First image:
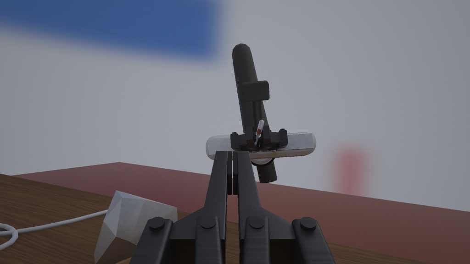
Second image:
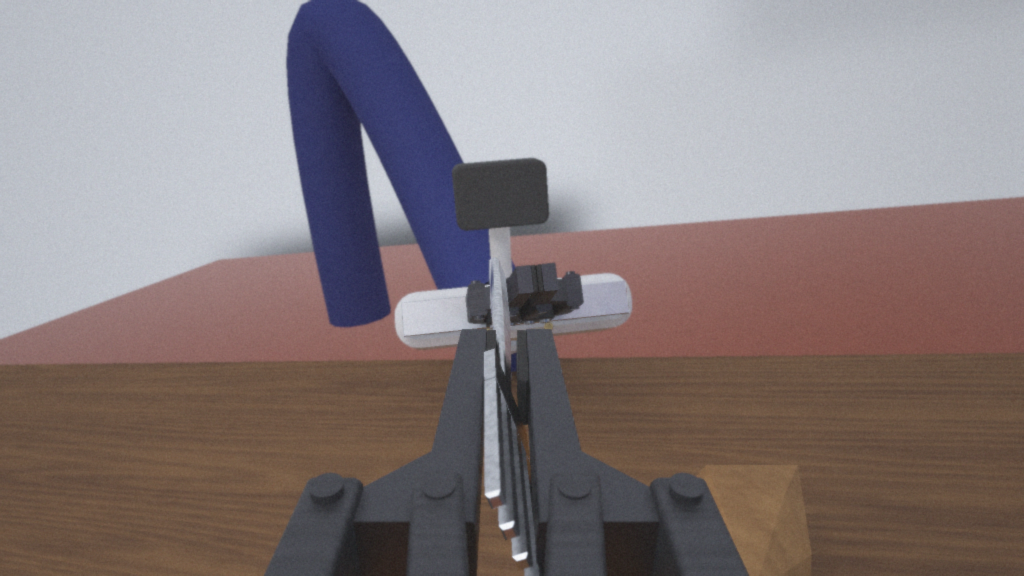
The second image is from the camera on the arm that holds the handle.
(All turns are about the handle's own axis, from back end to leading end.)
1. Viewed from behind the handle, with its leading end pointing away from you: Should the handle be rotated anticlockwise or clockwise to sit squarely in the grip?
clockwise
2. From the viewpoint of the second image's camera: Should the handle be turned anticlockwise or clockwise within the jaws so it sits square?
clockwise
